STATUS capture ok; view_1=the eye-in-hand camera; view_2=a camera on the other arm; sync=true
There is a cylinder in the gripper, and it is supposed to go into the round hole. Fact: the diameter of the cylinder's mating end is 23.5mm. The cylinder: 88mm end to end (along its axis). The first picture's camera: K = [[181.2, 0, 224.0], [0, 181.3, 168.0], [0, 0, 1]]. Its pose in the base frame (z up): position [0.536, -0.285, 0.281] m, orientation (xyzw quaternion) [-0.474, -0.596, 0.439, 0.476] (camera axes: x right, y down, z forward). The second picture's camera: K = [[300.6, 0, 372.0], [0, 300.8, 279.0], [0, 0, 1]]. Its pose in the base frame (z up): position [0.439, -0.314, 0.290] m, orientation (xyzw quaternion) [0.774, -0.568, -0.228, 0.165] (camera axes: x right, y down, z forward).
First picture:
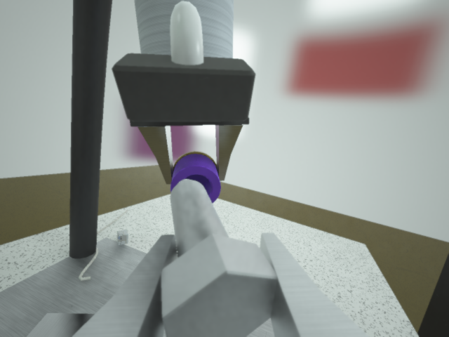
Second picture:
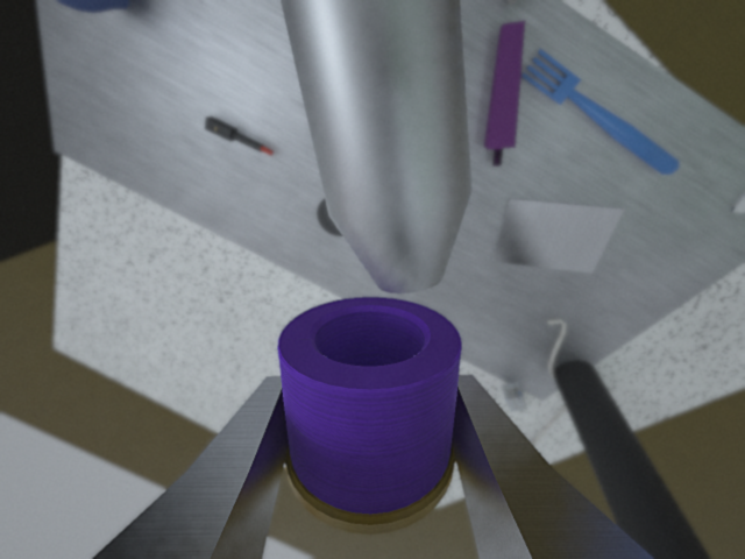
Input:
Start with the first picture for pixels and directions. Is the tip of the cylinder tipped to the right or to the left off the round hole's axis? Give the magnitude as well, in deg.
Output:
10 deg left
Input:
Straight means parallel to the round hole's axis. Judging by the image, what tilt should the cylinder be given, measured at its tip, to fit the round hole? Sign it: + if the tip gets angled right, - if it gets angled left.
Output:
10°
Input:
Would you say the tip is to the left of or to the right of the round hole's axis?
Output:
Left
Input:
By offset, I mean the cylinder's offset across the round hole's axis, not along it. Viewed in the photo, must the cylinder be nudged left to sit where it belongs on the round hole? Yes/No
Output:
No
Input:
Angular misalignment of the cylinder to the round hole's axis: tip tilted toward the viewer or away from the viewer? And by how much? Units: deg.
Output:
1 deg away
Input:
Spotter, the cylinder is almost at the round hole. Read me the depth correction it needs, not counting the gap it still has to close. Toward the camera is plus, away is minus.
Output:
-11.4 mm
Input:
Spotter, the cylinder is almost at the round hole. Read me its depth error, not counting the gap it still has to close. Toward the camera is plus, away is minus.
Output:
+11.4 mm
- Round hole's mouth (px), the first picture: x=196, y=189
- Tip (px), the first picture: x=185, y=186
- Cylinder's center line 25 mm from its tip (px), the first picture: x=191, y=205
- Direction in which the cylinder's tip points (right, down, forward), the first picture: [-0.33, -0.37, 0.87]
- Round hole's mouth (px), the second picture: x=369, y=330
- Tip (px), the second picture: x=409, y=280
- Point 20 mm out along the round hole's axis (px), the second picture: x=369, y=247
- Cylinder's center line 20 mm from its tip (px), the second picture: x=392, y=164
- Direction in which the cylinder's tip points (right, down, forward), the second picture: [0.18, 0.93, 0.33]
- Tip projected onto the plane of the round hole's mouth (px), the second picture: x=406, y=359
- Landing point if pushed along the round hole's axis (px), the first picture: x=186, y=176
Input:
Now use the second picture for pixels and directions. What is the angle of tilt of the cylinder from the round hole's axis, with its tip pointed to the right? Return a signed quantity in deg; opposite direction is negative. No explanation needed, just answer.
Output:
10
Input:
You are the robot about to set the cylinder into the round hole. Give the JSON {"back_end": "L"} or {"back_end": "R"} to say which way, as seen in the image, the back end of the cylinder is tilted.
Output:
{"back_end": "L"}
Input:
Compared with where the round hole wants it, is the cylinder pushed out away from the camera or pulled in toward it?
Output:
Pulled in
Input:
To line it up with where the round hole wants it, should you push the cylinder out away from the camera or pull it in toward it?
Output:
Push out
